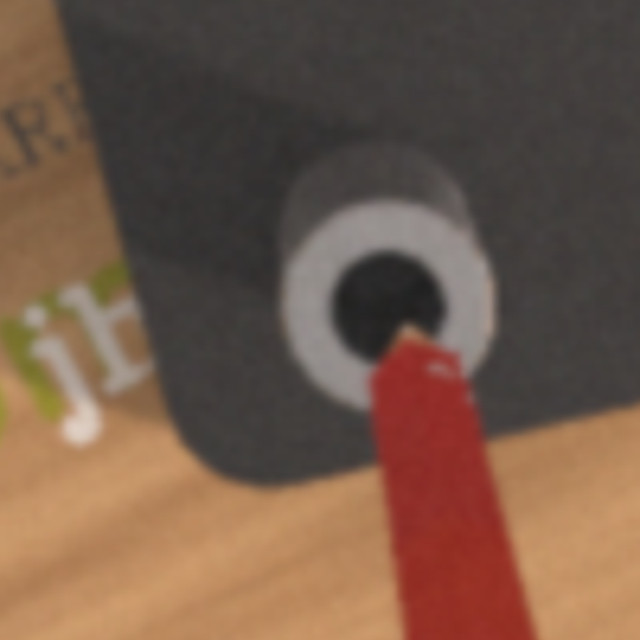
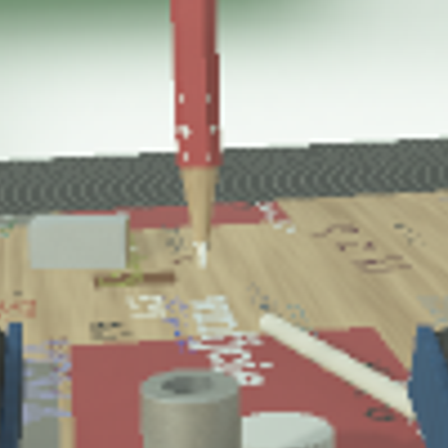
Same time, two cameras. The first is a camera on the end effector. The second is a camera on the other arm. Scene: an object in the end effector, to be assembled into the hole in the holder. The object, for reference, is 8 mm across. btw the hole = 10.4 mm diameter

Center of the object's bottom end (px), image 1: x=407, y=331
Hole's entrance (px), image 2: x=190, y=384
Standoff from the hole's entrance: 23 mm
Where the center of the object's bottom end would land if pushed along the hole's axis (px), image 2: x=206, y=387
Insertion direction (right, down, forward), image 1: [-0.07, -0.40, 0.92]
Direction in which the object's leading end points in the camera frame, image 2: [0.04, 0.97, 0.25]
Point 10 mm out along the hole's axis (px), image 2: x=188, y=333
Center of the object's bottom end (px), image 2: x=202, y=266
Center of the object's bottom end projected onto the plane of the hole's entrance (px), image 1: x=394, y=269
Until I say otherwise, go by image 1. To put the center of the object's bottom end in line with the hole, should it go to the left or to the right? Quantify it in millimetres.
1 mm left
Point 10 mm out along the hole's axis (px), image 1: x=393, y=336
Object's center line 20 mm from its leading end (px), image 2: x=198, y=157
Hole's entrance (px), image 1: x=388, y=309
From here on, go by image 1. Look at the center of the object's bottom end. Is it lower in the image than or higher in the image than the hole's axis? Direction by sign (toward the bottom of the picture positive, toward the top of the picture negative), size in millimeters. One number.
-3
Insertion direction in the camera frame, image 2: [0.04, 0.97, 0.25]
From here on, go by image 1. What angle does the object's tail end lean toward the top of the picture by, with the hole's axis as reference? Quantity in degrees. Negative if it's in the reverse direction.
0
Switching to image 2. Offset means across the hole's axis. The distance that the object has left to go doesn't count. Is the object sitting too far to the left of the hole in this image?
No
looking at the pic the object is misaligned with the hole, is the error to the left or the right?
to the right
